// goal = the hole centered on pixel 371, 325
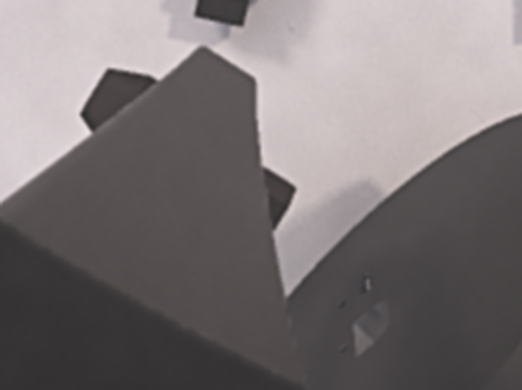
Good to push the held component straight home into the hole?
No. Swing the held component's back end 13° toward the top of the picture and 7° further from the camera, pivoting on its tip. Roll it 13° clockwise, as seen from its back end. Shift the held component 4.3 mm toward the bottom of the picture and 10.6 mm further from the camera. Then push it straight in.
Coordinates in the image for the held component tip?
(279, 203)
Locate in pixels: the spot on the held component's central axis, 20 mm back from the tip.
(173, 138)
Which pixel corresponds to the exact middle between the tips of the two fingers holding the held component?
(180, 133)
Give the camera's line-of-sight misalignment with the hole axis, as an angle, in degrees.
69
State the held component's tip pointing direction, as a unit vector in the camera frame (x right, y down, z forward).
[0.82, 0.52, 0.21]
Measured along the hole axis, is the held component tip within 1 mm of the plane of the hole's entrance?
No
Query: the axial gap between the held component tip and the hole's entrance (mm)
29.8
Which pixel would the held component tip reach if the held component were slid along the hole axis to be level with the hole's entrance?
(403, 322)
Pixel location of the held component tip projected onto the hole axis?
(255, 216)
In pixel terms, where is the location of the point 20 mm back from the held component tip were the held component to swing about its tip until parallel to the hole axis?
(190, 116)
